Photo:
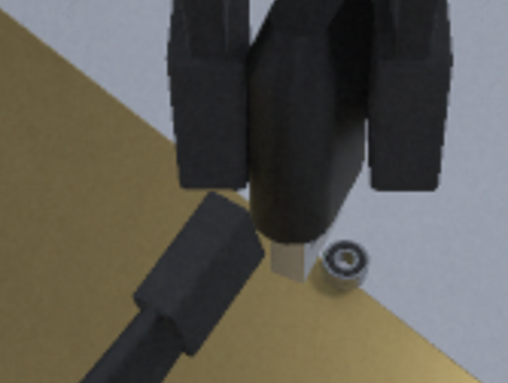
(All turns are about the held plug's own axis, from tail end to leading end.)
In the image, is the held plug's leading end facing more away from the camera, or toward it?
Away

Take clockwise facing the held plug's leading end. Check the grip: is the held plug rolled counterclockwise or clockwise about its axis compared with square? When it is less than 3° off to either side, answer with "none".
Counterclockwise
